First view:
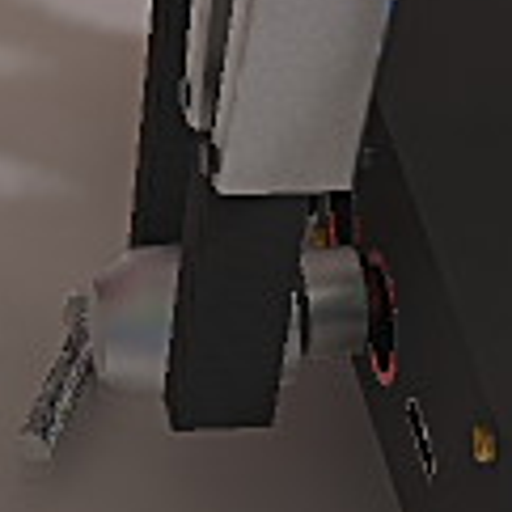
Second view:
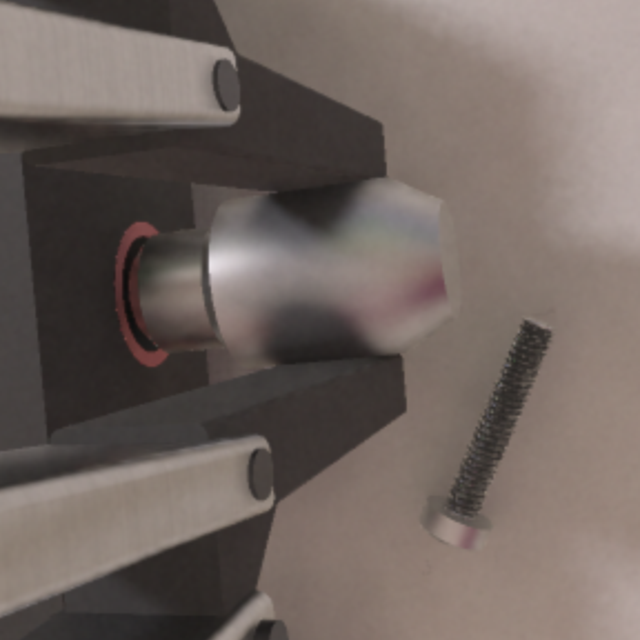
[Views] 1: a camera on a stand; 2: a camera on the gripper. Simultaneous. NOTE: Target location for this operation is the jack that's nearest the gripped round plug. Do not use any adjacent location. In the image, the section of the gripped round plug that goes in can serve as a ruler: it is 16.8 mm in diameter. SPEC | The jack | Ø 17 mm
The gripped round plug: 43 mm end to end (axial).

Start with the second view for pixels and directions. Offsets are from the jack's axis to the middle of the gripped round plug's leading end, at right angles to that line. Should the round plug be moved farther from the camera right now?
Yes
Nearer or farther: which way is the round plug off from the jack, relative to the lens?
Nearer
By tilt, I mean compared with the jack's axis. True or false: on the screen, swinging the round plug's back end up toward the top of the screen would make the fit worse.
True
